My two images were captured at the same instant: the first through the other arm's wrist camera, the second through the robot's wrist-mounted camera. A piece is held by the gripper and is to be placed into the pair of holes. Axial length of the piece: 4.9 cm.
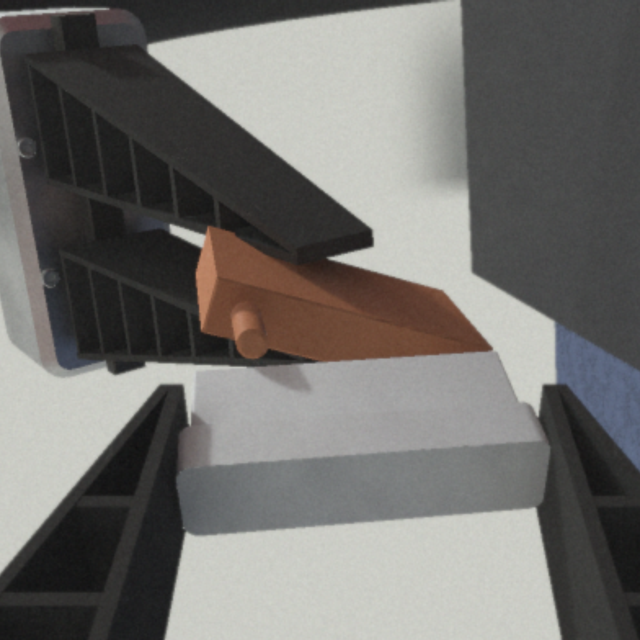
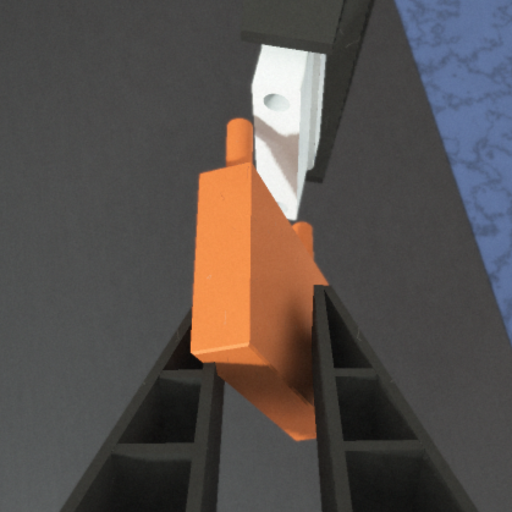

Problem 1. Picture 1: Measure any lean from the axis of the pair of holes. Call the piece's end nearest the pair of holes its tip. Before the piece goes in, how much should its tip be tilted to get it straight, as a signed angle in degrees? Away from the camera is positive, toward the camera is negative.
+11°
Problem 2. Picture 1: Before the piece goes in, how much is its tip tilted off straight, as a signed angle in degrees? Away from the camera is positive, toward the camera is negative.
-11°
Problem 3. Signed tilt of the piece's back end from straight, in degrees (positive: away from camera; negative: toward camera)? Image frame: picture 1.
+11°
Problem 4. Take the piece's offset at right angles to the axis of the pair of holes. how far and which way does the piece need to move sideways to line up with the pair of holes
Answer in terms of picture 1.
3.5 mm left
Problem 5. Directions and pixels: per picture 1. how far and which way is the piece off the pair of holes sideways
3.5 mm right
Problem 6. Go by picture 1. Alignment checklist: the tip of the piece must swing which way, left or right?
left
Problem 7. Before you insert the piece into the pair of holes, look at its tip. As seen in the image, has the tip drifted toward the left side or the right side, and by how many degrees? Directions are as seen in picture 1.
The right side, 6 degrees
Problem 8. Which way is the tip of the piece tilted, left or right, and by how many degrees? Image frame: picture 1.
Right, 6 degrees
